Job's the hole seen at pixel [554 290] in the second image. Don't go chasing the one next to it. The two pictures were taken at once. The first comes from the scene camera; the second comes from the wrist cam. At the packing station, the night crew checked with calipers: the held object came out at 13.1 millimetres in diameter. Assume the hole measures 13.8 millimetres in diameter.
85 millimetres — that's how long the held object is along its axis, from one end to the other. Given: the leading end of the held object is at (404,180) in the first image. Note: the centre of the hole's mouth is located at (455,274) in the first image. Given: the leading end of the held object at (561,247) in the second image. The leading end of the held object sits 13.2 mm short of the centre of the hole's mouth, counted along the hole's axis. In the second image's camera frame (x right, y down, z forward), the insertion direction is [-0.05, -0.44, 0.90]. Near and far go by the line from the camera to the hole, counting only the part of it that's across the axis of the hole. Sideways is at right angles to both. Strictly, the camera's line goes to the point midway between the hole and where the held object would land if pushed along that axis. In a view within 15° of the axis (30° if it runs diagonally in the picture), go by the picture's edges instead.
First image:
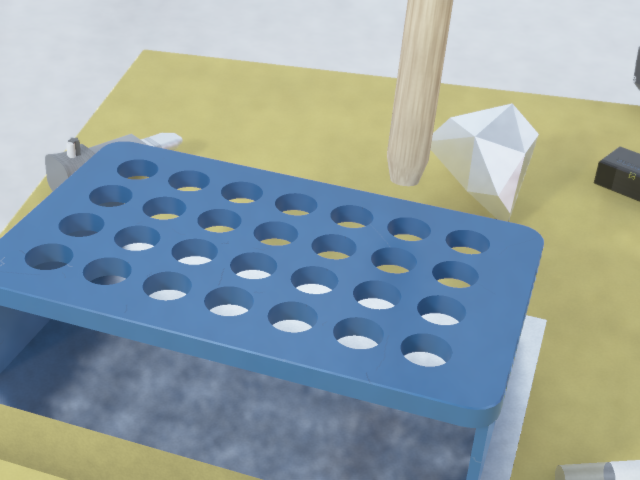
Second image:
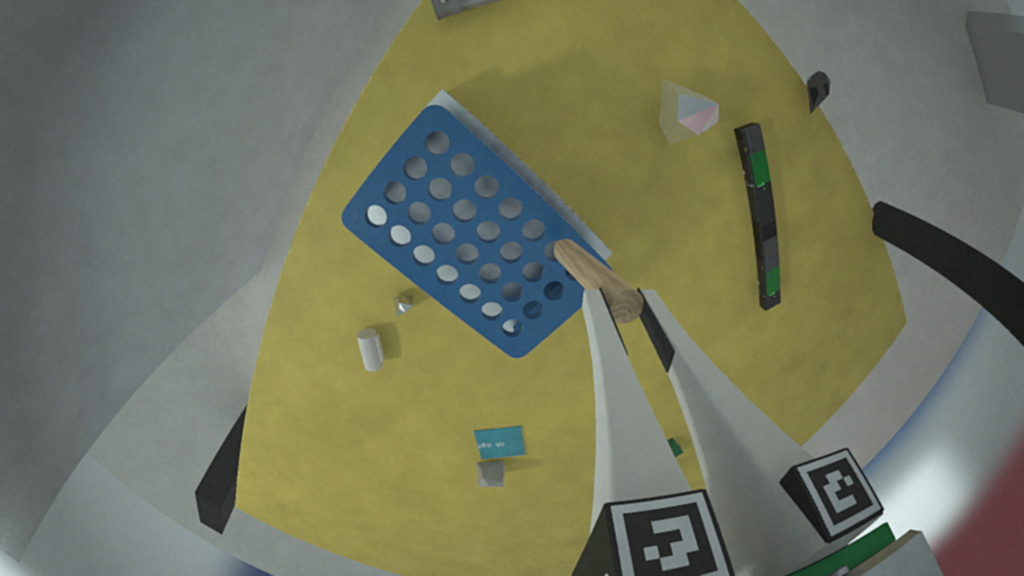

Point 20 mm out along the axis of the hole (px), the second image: (559,306)
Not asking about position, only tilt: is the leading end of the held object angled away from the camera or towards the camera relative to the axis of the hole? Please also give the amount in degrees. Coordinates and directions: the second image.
3 degrees away
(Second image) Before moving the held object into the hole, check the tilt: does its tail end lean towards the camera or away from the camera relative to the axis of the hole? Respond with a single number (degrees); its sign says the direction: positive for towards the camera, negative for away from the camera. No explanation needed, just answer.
3
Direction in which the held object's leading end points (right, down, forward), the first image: [-0.10, 0.90, 0.43]
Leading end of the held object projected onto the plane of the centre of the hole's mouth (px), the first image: (400,216)
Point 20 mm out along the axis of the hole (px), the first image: (464,216)
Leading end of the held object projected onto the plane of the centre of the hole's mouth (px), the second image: (557,239)
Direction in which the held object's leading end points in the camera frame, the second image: [-0.15, -0.34, 0.93]
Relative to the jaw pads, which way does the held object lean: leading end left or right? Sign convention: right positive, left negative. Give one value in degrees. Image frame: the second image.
-8
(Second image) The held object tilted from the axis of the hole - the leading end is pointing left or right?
Left
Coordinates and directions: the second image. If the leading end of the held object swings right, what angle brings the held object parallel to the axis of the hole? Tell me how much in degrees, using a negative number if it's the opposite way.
7
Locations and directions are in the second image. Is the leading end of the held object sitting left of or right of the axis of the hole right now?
Right
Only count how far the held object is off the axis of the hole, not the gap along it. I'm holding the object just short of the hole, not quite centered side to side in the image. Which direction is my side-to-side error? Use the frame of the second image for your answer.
Rightward.
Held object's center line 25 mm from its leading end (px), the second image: (575,259)
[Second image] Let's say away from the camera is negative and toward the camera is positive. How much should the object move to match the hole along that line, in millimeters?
-31 mm
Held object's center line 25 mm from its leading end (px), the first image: (415,103)
